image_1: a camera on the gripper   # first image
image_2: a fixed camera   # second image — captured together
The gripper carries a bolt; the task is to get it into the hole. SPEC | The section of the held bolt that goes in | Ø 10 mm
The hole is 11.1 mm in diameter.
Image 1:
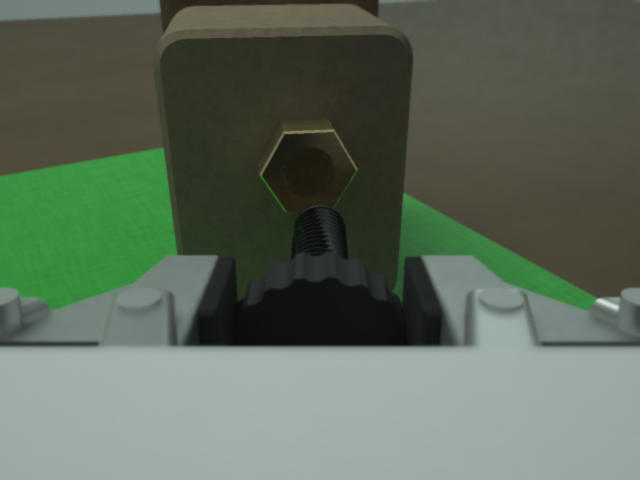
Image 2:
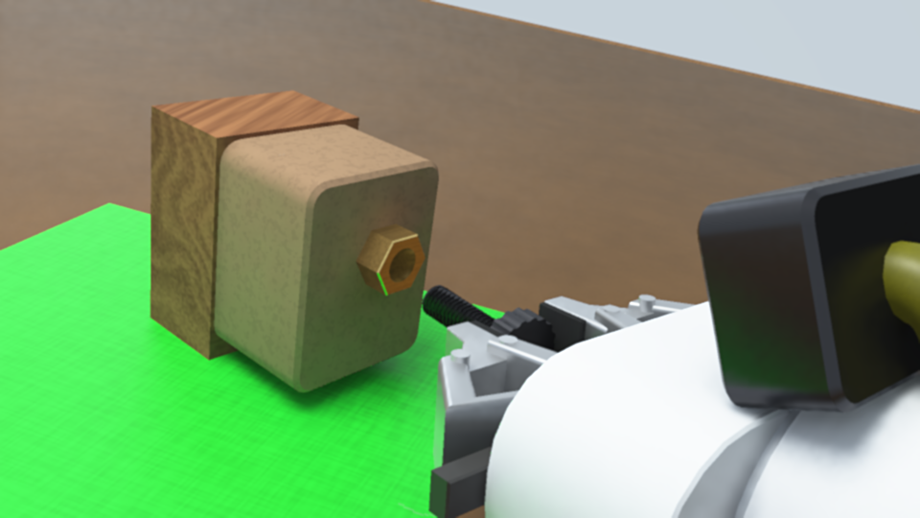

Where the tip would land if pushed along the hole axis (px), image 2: (400, 281)
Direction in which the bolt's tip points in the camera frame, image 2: [-0.64, -0.38, 0.67]
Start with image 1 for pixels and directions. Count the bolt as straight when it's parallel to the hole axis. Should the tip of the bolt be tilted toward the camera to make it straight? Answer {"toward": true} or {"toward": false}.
{"toward": true}
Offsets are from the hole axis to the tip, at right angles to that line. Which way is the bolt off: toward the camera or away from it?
Away from the camera, 5.3 mm.
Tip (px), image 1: (319, 226)
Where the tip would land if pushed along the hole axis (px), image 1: (310, 197)
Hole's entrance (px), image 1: (309, 173)
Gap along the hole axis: 14.1 mm
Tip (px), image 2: (434, 299)
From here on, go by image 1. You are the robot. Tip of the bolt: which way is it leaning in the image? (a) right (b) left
a
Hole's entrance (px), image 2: (402, 265)
